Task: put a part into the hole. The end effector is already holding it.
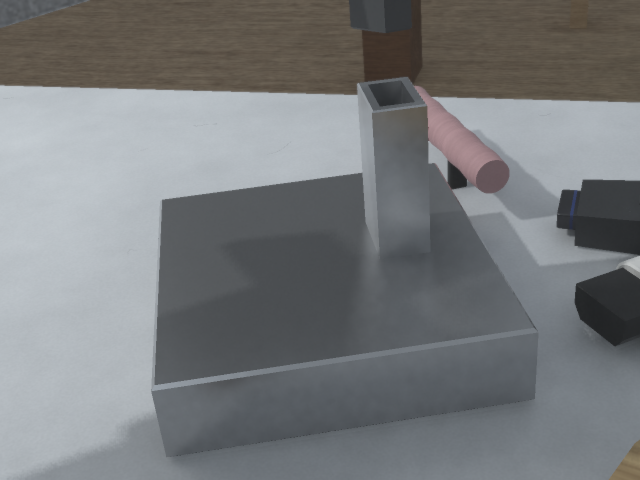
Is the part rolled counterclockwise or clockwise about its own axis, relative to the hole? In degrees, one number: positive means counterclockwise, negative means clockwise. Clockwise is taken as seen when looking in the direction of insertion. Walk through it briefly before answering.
Across its tip, its midline runs from x=369, y=30 to x=392, y=27
Matched to the hole, that would run from x=367, y=30 to x=394, y=27
So it's rolled about 24° counterclockwise
Final answer: 24
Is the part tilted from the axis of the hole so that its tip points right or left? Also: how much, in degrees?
0°
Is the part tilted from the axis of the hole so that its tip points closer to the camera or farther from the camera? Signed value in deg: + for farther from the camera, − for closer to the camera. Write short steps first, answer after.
If it were straight, the part would be seen about 73° from end-on
It's seen about 82° from end-on
Its top leans 82 - 73 = 9° farther from the camera, so its tip points closer to the camera
Final answer: -9
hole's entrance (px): x=390, y=93
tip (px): x=380, y=28
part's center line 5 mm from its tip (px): x=379, y=7
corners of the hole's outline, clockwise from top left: x=367, y=84, x=400, y=80, x=415, y=102, x=379, y=106
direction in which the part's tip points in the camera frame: [0.08, 0.93, 0.36]
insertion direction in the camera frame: [0.08, 0.86, 0.50]
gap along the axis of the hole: 16.0 mm
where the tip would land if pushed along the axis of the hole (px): x=383, y=93
